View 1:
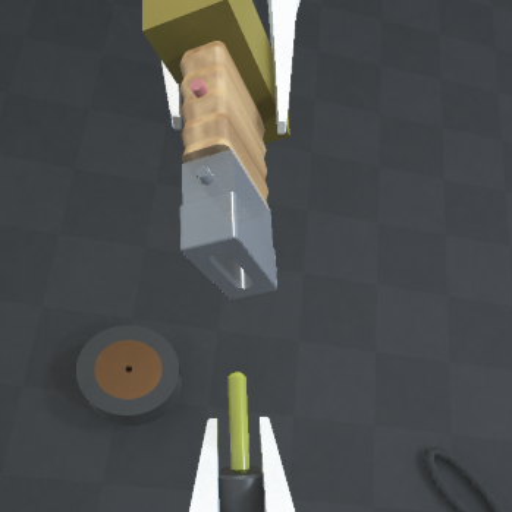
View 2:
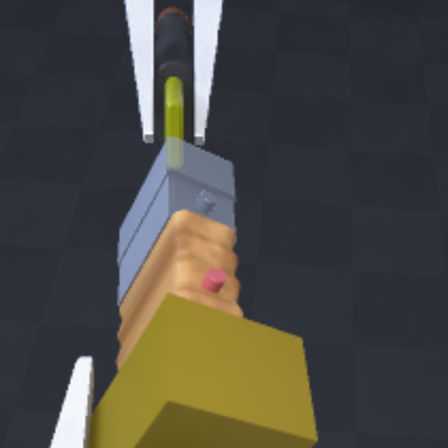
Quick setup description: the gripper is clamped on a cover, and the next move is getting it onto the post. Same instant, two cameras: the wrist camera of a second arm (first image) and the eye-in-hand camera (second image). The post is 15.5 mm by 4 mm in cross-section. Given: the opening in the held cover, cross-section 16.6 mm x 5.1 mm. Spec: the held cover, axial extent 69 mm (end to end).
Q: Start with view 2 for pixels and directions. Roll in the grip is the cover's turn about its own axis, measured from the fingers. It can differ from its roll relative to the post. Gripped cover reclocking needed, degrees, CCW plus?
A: +24°
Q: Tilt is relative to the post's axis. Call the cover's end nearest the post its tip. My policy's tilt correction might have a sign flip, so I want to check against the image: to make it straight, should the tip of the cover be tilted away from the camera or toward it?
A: The tip should be tilted away from the camera.
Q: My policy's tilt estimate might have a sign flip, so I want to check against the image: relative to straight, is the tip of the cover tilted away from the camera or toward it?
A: The tip is tilted toward the camera.
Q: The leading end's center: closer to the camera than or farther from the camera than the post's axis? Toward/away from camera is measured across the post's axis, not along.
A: farther
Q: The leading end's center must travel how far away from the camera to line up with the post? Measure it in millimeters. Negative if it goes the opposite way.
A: -5
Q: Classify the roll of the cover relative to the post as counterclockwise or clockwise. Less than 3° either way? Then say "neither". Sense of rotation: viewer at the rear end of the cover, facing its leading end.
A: clockwise
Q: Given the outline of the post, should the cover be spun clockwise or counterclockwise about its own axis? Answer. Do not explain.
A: counterclockwise
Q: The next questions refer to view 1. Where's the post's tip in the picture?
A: (236, 374)
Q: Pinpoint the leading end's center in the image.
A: (232, 272)
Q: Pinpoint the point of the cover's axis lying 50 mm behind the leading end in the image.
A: (225, 92)
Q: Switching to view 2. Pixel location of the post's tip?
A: (174, 136)
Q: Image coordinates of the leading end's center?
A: (174, 198)
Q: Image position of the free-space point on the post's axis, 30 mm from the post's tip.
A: (174, 185)
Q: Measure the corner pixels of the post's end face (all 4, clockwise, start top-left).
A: (169, 105), (179, 105), (178, 167), (169, 166)
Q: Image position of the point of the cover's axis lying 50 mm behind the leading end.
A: (176, 396)
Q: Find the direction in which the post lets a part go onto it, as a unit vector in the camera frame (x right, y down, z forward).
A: [-0.13, -0.57, 0.81]
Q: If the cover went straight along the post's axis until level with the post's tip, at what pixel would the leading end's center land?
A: (174, 158)
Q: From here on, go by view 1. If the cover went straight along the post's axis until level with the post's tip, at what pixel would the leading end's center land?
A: (236, 376)
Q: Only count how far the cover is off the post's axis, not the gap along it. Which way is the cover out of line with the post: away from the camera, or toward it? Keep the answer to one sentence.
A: It is out of line away from the camera.
